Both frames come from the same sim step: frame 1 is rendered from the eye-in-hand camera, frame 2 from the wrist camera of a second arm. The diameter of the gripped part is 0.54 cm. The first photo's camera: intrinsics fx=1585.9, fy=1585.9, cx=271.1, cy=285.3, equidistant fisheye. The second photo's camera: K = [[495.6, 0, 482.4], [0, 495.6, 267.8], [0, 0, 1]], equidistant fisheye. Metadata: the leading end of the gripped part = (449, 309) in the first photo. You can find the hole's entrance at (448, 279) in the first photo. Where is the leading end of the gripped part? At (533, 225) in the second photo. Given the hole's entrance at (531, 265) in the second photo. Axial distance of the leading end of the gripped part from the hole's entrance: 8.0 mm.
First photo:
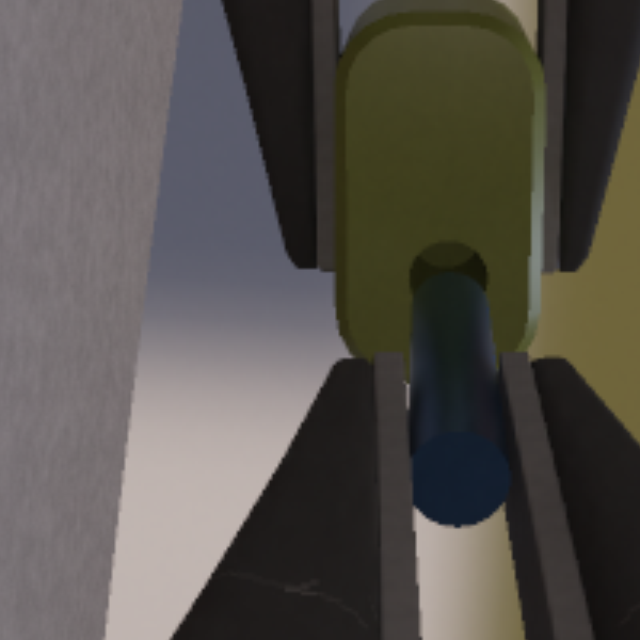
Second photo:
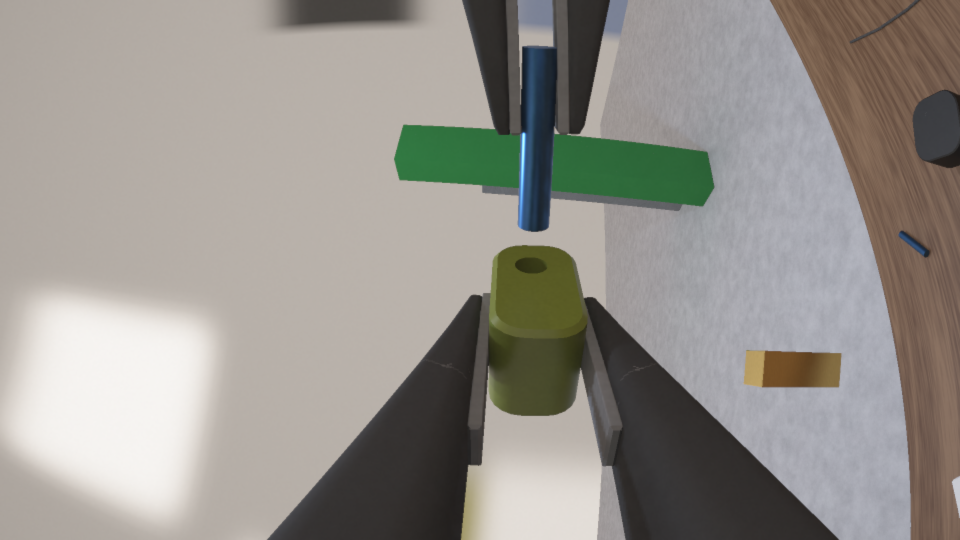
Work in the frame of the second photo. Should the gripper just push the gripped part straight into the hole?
Yes. It's lined up and straight, so push it straight in.

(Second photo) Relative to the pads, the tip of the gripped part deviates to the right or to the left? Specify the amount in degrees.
Left, 2°

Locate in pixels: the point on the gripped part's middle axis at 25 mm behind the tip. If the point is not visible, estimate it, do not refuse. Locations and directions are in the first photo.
(456, 444)

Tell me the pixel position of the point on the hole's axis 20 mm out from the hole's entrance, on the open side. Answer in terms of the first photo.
(452, 367)

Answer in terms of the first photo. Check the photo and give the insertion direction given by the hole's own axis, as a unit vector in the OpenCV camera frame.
[0.09, -0.28, 0.96]

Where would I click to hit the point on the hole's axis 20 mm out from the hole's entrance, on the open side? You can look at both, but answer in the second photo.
(536, 157)

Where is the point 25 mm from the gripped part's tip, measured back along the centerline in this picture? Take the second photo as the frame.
(539, 78)

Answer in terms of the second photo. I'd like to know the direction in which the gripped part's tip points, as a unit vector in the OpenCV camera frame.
[0.00, 0.86, 0.50]

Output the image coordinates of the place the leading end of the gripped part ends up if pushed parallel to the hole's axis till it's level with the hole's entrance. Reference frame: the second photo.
(531, 265)

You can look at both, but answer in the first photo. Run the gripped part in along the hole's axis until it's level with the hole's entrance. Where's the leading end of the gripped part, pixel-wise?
(448, 278)
